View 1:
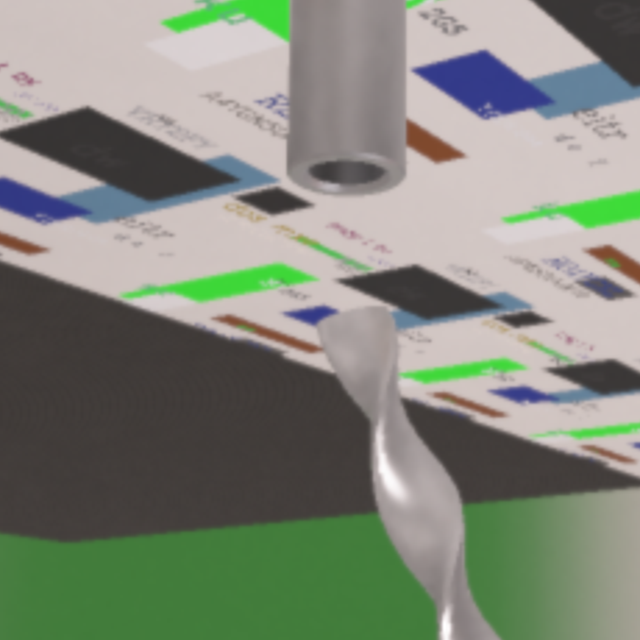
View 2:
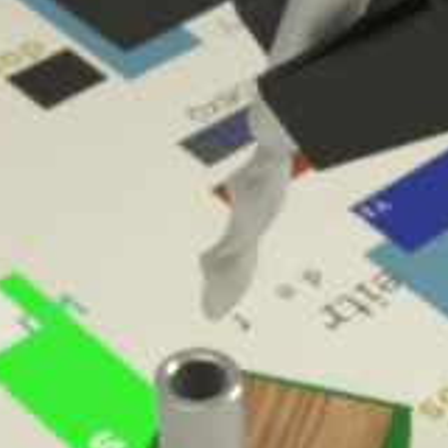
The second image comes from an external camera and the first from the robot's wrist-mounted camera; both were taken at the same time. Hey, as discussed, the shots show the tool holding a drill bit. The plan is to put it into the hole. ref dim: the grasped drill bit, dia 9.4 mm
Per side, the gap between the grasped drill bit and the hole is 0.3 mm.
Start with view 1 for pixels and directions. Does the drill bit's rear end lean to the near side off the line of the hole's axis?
Yes
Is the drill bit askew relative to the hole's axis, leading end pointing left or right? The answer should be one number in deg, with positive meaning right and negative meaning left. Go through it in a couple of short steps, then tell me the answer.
Leading end at (352, 317)
30 mm back along its center line: (431, 539)
If it were straight, that would be at (350, 562)
The difference has a component of 79.8 px right
At about 8.61 px/mm, that's 79.8 / 8.61 = 9.3 mm
Its rear end leans asin(9.3 / 30) = 18° that way, so its leading end points left
Answer: -18
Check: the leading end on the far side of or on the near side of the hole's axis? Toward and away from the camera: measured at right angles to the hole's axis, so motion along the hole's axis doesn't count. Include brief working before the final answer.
View 1: leading end at (352, 317), hole at (346, 176)
View 2: leading end at (214, 297), hole at (198, 377)
Let g be the gap along the axis, d the offset away from view 1's camera, and s the offset to the right in view 1
s ≈ 0.9 mm
In view 1 it looks 17.1 mm out along the axis: 0.94 g + 0.35 d = 17.1
In view 2 it looks 3.6 mm across the axis (right is positive): -1.0 d + 0.04 s = 3.6
Solving: g = 19.5 mm, d = -3.6 mm
Answer: Near side
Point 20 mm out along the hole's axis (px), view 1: (345, 327)
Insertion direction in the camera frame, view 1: [-0.01, -0.97, 0.25]
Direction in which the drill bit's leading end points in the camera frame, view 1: [-0.33, -0.85, 0.40]
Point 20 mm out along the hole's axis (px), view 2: (191, 293)
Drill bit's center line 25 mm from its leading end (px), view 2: (243, 220)
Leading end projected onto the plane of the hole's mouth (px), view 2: (219, 378)
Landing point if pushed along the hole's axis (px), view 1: (353, 166)
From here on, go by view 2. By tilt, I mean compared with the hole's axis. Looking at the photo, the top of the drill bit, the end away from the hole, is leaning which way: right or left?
right
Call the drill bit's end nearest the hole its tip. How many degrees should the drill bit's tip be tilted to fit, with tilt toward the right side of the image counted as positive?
12°
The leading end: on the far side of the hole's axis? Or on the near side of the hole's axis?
Near side
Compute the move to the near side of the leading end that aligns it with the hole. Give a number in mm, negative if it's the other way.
-0.7
